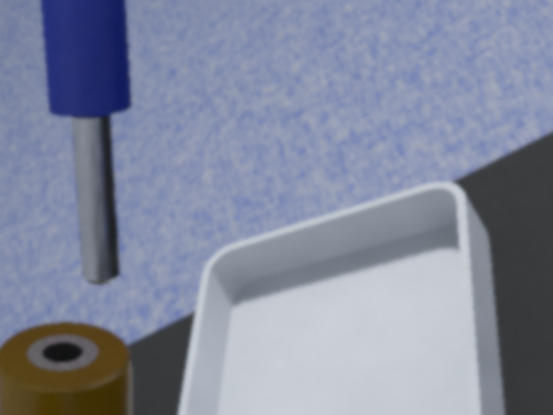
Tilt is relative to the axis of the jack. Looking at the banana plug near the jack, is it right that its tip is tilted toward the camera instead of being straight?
Yes

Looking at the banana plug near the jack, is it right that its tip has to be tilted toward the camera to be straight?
No

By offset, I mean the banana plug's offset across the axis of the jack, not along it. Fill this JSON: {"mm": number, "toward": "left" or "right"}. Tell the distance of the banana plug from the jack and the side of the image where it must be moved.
{"mm": 4.3, "toward": "left"}

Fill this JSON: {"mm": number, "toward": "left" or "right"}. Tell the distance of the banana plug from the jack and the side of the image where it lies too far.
{"mm": 4.3, "toward": "right"}

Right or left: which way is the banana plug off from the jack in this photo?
It's off to the right.

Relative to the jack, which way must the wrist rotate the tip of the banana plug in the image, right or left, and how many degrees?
Left, 2 degrees

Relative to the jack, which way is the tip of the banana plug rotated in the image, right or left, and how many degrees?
Right, 2 degrees

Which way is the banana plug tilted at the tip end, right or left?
Right

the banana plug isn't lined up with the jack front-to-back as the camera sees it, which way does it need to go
forward, toward the camera
